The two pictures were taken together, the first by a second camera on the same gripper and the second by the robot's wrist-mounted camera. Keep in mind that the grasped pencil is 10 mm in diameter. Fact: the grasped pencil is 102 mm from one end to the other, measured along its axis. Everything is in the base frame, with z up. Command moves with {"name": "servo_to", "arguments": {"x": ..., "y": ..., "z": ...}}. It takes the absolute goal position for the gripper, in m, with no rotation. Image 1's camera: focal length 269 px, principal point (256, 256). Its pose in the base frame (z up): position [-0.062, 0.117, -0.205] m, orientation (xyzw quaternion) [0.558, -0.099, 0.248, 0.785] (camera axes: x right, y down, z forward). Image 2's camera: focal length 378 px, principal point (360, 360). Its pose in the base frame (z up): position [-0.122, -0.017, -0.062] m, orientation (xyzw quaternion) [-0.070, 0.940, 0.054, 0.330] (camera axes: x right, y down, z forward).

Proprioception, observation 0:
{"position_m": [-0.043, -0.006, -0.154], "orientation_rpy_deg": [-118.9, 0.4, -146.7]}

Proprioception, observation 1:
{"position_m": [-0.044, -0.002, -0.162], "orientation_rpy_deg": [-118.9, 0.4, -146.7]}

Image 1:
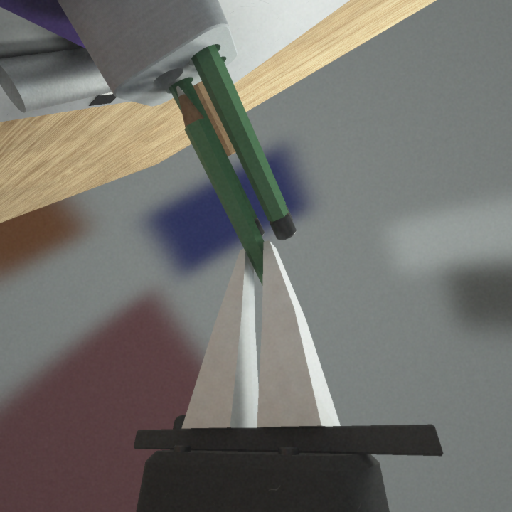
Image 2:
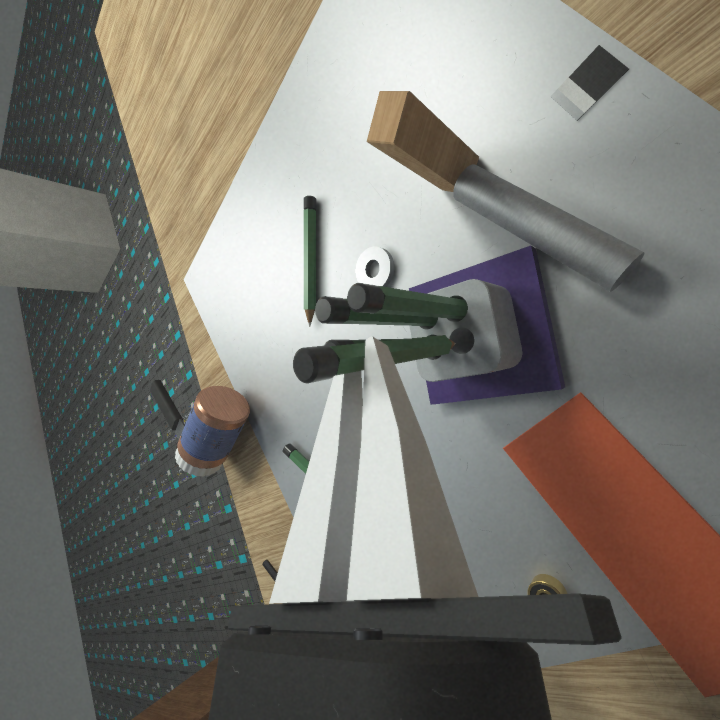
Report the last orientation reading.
[-118.9, 0.4, -146.7]

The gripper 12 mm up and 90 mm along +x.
{"name": "servo_to", "arguments": {"x": 0.046, "y": -0.002, "z": -0.150}}

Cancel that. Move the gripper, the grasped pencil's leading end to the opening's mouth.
{"name": "servo_to", "arguments": {"x": -0.046, "y": -0.004, "z": -0.166}}
